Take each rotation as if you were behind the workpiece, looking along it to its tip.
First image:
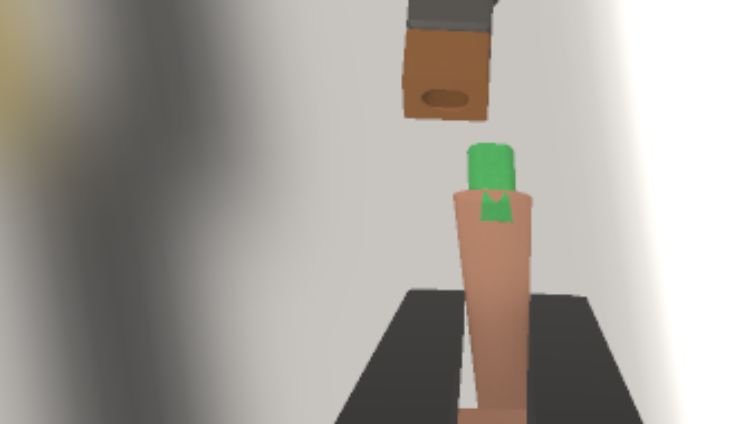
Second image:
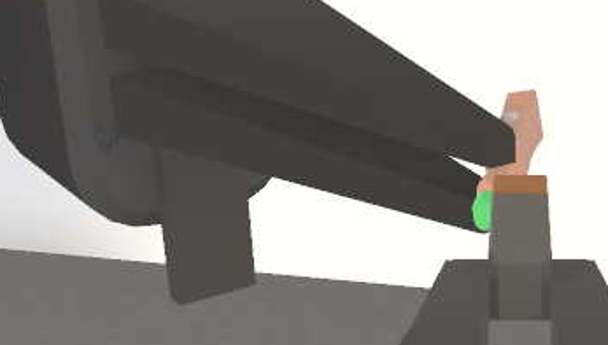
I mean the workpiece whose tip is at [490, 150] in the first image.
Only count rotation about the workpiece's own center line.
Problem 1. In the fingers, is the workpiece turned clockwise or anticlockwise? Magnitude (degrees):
9.7 degrees clockwise
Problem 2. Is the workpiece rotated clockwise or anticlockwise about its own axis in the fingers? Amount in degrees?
9.7 degrees clockwise
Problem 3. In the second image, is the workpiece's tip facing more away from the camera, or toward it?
Toward
